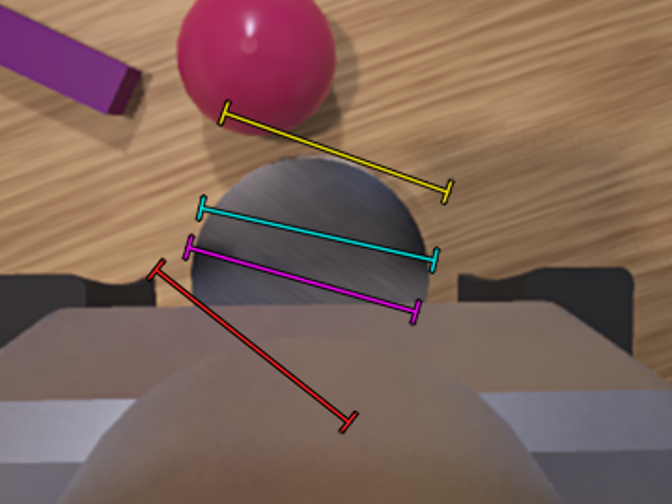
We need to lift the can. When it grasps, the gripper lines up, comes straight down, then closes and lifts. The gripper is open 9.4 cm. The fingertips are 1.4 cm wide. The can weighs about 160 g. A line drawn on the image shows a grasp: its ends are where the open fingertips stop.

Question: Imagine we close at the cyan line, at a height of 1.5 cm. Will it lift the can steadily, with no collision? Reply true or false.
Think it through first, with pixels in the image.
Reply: Open fingertips: (201, 208) and (434, 260)
Way in: clear.
The fingers overlap it by 2.0 cm from their tips.
Width at the pads: 8.4 cm
Once gripped, the pads press on it about 5° from head-on.
Weight: about 160 g
Center of mass: (310, 264), 1.2 cm horizontally from the middle of where it's gripped
The pads can hold that.
Answer: true
